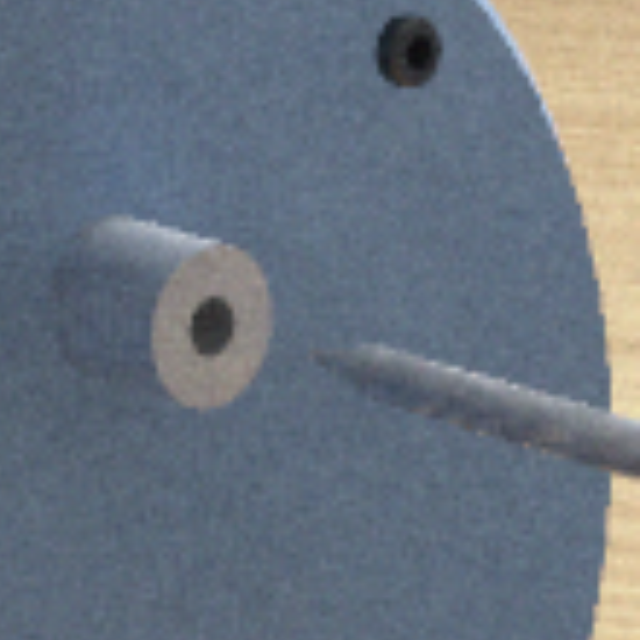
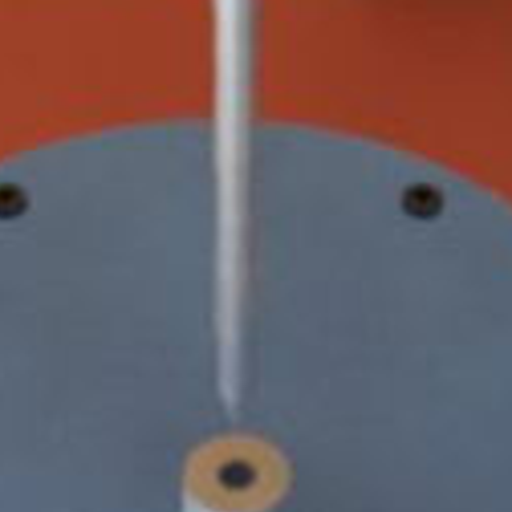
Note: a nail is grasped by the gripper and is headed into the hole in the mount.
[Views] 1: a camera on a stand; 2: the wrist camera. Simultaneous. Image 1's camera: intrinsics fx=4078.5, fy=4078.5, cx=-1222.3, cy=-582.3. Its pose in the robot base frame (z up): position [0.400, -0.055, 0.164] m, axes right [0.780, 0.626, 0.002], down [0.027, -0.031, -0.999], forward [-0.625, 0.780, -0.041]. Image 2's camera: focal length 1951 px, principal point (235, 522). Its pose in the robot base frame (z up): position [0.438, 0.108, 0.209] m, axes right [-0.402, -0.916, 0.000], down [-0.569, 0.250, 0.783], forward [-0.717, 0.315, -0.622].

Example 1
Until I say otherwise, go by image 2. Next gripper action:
It's lined up and straight, so push it straight in.
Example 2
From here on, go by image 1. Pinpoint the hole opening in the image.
(212, 327)
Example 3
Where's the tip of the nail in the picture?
(312, 354)
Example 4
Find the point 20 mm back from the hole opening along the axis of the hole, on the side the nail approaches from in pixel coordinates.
(535, 424)
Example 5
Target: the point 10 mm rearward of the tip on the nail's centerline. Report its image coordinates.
(475, 402)
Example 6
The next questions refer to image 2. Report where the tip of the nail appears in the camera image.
(236, 423)
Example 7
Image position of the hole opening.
(236, 475)
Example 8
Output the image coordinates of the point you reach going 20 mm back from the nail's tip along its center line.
(236, 236)
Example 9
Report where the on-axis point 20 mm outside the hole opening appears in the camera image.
(236, 300)
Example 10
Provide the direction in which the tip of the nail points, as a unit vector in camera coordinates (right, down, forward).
[0.00, 0.62, 0.79]
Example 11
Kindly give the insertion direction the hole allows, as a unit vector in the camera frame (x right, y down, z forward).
[0.00, 0.62, 0.78]
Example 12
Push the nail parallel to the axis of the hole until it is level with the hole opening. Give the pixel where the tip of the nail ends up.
(236, 476)
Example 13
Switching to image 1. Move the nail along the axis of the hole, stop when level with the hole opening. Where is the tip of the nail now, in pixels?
(212, 324)
